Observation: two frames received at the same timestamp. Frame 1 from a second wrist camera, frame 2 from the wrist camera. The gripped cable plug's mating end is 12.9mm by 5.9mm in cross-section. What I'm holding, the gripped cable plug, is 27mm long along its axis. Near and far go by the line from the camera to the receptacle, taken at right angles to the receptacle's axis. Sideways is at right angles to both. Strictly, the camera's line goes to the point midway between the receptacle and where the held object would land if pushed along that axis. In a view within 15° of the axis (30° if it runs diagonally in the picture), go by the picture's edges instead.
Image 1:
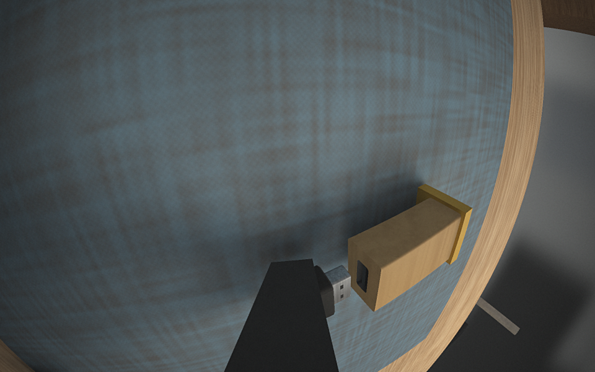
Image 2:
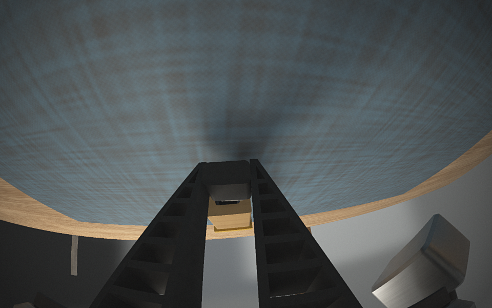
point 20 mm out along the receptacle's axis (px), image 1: x=312, y=301
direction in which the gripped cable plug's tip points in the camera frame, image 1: [0.91, -0.32, 0.27]
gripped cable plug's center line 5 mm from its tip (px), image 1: x=333, y=287
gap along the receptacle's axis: 7.2 mm

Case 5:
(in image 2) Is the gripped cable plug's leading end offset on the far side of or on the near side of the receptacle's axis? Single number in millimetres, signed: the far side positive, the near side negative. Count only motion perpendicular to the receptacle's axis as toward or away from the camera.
-1.2
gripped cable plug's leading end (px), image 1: x=346, y=281
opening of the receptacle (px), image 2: x=227, y=198

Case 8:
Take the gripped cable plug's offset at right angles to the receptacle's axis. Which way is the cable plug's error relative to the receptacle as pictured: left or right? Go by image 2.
Right

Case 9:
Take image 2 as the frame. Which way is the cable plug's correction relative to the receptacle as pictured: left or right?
Left

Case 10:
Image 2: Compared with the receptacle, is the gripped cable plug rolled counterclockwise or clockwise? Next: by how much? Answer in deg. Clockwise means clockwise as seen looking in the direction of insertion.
clockwise, 4°

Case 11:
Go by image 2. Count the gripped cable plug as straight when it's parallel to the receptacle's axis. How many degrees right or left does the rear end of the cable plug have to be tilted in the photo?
2° right.

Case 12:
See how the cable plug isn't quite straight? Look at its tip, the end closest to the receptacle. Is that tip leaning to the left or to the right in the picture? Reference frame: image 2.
Right

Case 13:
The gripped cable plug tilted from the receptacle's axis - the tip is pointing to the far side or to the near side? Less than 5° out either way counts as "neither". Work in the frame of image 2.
neither

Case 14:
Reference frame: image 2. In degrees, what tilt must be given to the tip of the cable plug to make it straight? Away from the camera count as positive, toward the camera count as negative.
+2°
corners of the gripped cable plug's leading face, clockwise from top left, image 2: x=220, y=191, x=244, y=189, x=245, y=200, x=220, y=201
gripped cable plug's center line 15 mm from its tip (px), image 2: x=229, y=184
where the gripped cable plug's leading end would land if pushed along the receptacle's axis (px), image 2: x=233, y=199
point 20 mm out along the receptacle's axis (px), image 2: x=223, y=186
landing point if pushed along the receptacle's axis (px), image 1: x=363, y=271
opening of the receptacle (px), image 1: x=362, y=276
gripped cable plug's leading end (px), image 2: x=232, y=195
